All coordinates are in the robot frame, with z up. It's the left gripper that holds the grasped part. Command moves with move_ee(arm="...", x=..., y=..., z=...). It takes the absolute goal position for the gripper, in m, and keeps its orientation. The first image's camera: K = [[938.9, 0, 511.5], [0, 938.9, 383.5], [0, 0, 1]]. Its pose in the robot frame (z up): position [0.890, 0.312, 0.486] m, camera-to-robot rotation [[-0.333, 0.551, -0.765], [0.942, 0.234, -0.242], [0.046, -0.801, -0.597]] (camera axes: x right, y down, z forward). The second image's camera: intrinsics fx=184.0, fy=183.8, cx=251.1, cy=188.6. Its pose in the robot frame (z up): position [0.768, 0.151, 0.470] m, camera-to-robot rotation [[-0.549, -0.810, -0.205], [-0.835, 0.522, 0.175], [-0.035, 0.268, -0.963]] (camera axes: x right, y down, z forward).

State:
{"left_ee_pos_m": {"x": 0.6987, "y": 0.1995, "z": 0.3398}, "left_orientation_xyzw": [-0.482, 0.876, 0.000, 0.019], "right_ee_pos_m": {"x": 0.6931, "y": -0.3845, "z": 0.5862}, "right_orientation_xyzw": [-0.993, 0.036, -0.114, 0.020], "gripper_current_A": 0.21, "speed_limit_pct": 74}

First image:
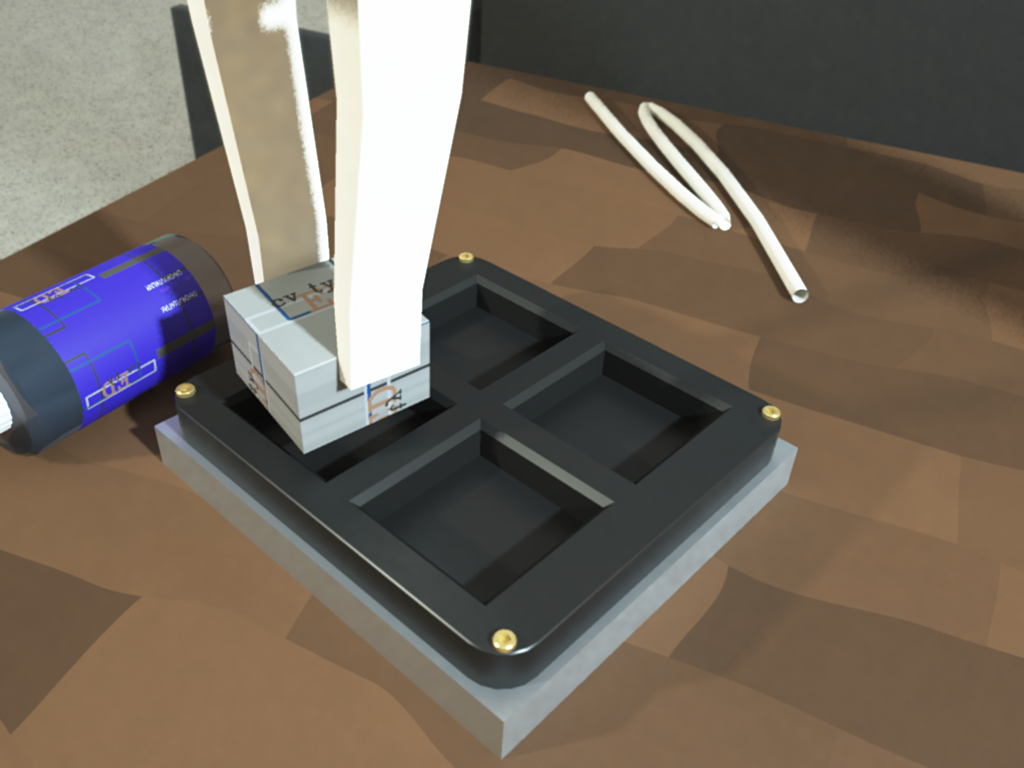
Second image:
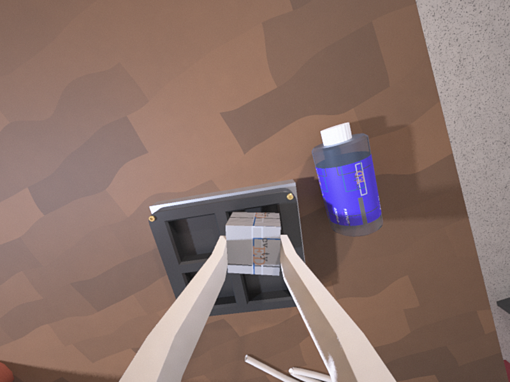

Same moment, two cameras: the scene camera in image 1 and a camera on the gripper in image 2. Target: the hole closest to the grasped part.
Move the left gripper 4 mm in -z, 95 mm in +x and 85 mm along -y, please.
move_ee(arm="left", x=0.7937, y=0.1145, z=0.3358)
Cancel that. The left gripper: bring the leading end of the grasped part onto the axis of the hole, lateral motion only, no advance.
move_ee(arm="left", x=0.6969, y=0.2002, z=0.3398)
